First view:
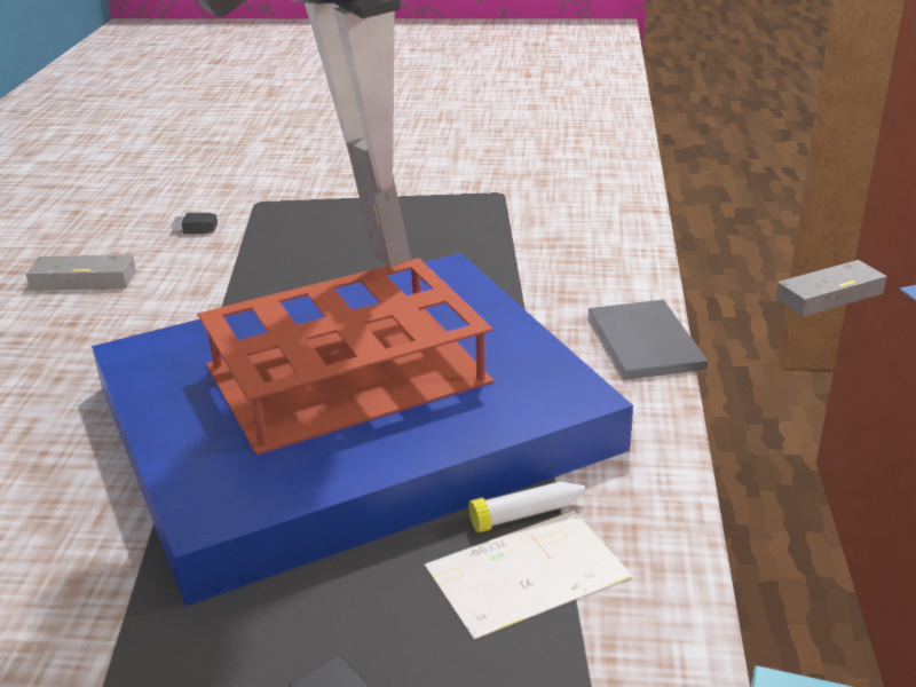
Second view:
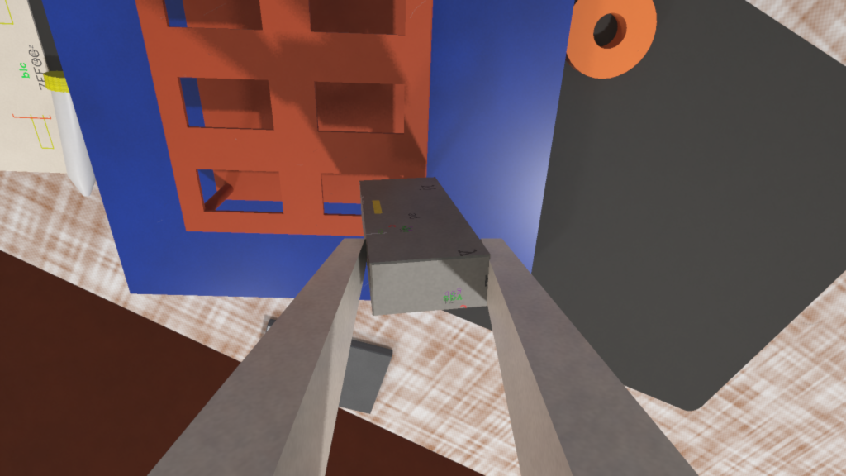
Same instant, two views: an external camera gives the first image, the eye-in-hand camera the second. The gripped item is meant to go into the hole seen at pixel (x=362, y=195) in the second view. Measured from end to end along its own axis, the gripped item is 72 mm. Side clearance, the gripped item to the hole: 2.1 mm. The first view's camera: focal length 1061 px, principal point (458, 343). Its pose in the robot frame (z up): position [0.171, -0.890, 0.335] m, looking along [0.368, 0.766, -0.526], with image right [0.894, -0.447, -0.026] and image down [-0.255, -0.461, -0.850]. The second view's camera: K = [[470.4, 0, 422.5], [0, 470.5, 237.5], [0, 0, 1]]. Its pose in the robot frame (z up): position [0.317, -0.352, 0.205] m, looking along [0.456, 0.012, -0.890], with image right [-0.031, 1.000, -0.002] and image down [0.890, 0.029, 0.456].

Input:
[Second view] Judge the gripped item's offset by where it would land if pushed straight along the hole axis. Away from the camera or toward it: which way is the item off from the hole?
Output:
toward
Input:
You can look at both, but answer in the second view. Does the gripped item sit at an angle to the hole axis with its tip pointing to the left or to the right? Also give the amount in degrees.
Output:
8 deg left
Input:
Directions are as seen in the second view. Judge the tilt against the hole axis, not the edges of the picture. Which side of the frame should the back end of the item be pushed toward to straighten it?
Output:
Left
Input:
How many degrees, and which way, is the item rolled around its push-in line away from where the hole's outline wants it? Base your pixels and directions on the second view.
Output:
2° counterclockwise.
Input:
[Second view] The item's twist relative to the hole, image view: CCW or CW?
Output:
CCW
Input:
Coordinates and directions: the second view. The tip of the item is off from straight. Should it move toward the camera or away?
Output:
toward
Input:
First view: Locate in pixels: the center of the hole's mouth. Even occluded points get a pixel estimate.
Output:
(409, 281)
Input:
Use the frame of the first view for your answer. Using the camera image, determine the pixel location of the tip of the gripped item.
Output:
(391, 257)
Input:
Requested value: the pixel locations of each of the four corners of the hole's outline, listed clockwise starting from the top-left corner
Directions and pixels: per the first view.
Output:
(384, 273), (411, 266), (433, 288), (406, 295)
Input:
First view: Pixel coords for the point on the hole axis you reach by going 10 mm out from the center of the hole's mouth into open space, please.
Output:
(408, 266)
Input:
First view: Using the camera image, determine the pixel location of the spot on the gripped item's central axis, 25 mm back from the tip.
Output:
(383, 218)
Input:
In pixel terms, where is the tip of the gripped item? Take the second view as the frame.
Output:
(398, 196)
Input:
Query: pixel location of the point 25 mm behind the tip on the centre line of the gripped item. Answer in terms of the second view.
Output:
(406, 218)
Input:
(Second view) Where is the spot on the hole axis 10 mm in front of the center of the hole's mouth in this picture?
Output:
(359, 205)
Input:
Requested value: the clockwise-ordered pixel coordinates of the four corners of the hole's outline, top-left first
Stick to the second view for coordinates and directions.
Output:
(320, 172), (403, 175), (402, 217), (323, 215)
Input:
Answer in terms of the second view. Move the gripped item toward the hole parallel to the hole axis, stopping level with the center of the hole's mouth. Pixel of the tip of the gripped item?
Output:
(399, 186)
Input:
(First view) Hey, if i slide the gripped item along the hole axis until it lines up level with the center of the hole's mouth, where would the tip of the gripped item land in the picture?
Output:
(392, 272)
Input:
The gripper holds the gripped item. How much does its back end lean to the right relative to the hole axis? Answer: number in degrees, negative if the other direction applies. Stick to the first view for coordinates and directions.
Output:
-8
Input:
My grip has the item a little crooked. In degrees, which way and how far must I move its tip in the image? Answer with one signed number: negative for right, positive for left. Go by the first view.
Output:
8°
